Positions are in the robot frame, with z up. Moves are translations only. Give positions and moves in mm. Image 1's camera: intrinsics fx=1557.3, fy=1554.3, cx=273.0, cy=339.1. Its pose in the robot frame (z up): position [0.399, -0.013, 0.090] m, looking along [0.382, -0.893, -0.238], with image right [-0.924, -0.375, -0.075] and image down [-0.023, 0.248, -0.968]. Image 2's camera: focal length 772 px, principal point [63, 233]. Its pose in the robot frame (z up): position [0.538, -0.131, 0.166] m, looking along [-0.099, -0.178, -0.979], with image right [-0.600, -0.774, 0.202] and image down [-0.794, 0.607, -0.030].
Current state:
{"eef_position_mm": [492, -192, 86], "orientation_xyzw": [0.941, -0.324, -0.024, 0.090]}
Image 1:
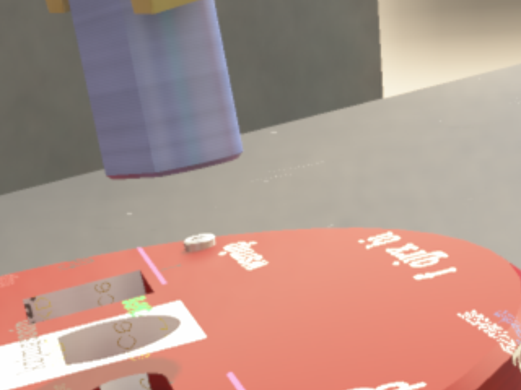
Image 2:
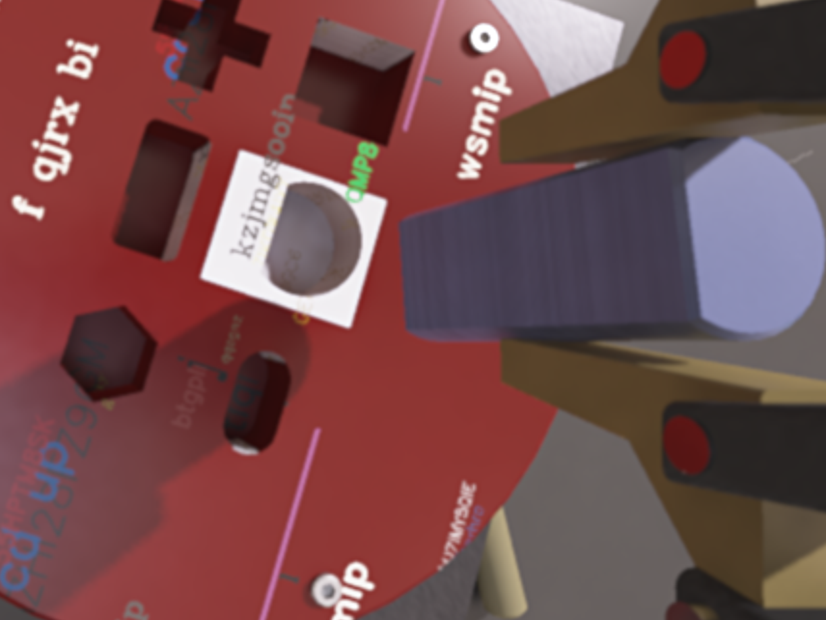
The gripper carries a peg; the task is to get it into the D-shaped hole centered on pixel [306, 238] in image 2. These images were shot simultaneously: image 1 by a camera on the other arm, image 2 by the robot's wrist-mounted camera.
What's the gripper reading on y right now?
-192
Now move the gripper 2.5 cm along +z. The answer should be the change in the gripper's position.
[0, 0, 25]
